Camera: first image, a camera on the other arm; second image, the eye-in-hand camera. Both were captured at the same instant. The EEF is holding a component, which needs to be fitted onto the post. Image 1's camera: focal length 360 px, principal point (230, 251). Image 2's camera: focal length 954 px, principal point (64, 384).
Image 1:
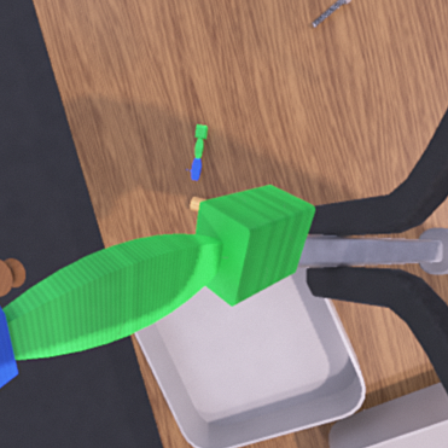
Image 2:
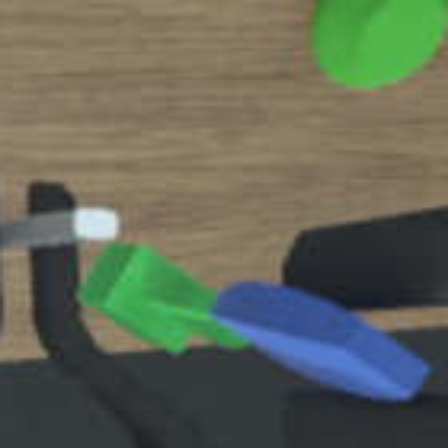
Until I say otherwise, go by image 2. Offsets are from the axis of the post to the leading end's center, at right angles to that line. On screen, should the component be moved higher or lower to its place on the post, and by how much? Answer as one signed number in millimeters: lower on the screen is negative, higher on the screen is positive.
+7.6 mm
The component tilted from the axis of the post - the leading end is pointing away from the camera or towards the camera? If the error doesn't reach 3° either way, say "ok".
Away
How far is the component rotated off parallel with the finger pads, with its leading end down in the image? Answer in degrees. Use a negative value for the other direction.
-8
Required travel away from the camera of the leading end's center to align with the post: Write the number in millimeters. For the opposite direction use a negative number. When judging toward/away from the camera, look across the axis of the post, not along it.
-2.1
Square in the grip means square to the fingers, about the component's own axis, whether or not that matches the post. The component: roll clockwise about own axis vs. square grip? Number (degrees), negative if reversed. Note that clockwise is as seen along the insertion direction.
31
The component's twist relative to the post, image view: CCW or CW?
CW
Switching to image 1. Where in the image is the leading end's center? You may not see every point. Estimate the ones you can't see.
(283, 229)
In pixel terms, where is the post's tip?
(255, 251)
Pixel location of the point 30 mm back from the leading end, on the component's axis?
(26, 328)
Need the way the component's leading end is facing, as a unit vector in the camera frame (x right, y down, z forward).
[0.70, -0.27, 0.66]
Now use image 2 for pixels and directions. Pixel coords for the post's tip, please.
(96, 223)
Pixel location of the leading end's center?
(126, 291)
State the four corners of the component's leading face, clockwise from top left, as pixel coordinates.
(108, 240), (177, 286), (143, 341), (73, 296)
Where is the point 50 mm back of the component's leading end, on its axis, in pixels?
(369, 353)
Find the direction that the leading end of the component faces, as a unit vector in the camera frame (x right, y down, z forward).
[-0.23, -0.17, 0.96]
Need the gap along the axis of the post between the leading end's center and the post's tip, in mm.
2.1 mm
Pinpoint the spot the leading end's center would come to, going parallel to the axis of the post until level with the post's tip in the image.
(115, 291)
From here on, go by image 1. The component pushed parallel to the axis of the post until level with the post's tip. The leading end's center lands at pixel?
(294, 229)
